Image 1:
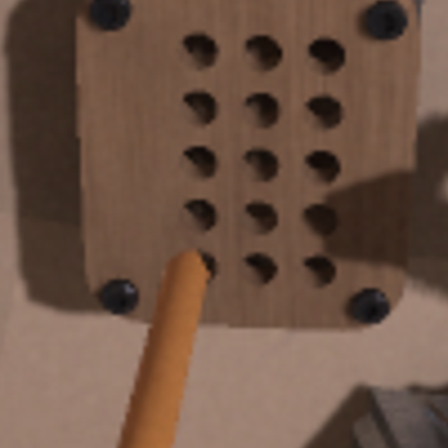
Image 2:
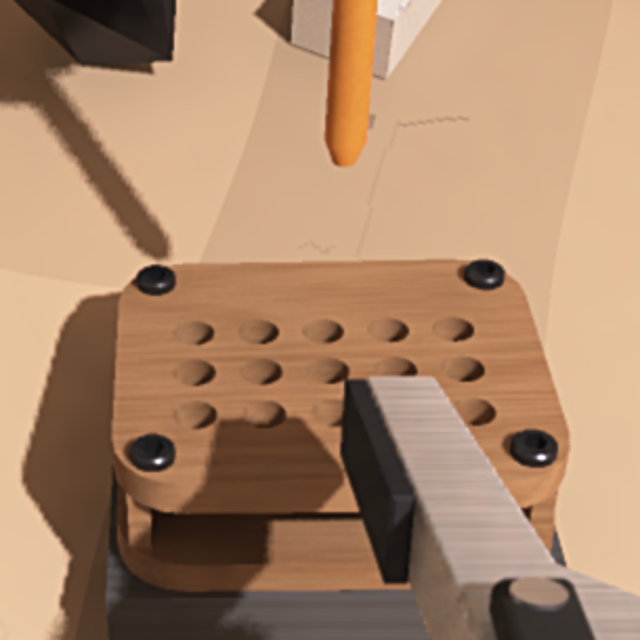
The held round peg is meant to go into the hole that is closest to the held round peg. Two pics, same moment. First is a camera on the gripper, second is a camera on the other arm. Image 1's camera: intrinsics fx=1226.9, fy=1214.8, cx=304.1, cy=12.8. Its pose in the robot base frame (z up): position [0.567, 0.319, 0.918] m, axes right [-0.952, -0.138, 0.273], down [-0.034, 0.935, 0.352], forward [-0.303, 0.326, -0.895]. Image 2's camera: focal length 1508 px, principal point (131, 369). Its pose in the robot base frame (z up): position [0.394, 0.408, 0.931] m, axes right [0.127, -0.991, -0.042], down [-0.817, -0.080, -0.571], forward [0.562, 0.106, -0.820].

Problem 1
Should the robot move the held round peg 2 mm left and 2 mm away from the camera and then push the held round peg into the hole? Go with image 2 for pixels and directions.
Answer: Yes. It's already straight, so go ahead.
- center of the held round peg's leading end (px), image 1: (189, 259)
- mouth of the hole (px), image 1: (198, 163)
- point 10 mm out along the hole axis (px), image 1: (191, 195)
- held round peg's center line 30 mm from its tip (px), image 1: (154, 407)
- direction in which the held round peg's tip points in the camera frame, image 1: [0.04, -0.35, 0.94]
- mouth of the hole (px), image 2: (323, 331)
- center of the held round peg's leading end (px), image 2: (344, 161)
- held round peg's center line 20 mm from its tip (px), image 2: (354, 19)
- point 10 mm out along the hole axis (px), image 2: (326, 273)
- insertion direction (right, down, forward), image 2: [0.04, 0.79, 0.61]
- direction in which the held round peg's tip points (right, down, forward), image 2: [0.02, 0.80, 0.60]
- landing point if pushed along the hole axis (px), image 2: (333, 339)
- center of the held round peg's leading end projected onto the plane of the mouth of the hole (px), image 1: (211, 155)
